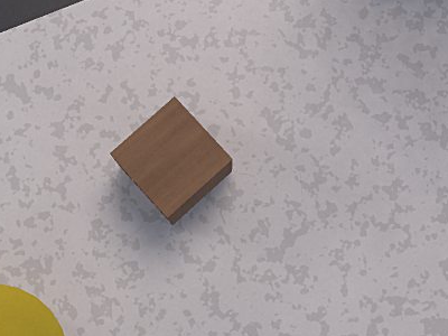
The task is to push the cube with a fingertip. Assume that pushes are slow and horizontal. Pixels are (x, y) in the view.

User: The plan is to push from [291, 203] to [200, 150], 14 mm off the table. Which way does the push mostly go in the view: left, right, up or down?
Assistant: left

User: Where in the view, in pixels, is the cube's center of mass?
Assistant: [173, 162]

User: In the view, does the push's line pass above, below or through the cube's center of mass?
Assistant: Above it

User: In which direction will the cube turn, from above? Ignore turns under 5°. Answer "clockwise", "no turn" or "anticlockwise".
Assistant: anticlockwise
